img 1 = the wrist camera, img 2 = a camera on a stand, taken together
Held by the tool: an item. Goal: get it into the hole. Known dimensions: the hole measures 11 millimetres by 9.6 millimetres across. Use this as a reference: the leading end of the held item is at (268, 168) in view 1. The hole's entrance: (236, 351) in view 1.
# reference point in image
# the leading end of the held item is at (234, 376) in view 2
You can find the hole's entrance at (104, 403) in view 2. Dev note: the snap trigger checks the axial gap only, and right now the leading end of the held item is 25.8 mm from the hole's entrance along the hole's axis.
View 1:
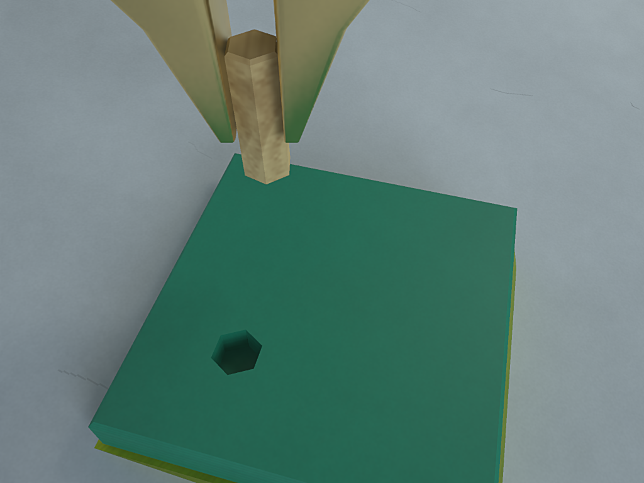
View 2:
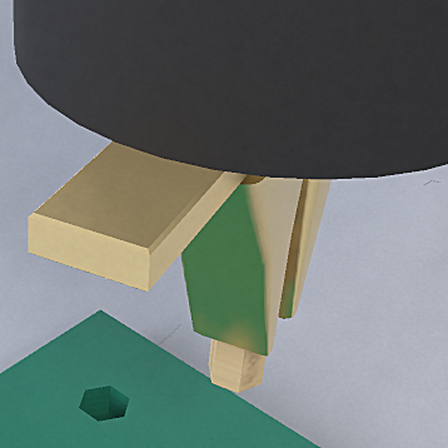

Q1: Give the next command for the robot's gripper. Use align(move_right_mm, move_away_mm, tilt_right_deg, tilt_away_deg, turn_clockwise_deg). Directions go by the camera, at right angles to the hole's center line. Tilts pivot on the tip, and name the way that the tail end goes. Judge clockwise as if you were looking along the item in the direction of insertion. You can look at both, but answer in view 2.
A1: align(-24.5, 17.0, 0, -1, 15)
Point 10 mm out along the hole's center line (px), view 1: (231, 328)
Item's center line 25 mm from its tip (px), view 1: (255, 65)
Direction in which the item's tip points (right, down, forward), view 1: [0.01, 0.62, 0.79]
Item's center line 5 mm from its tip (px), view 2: (237, 354)
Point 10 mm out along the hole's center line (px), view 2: (106, 366)
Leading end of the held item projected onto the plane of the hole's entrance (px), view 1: (275, 244)
